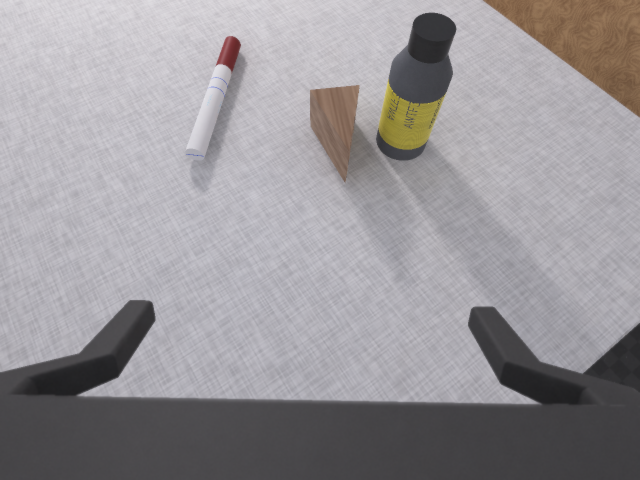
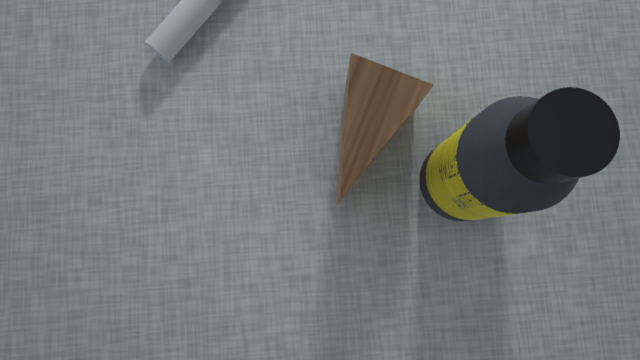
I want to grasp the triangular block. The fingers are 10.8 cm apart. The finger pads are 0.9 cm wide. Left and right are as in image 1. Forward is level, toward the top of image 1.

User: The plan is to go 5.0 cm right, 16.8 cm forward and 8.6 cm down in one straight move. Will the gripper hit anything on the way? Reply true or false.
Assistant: false
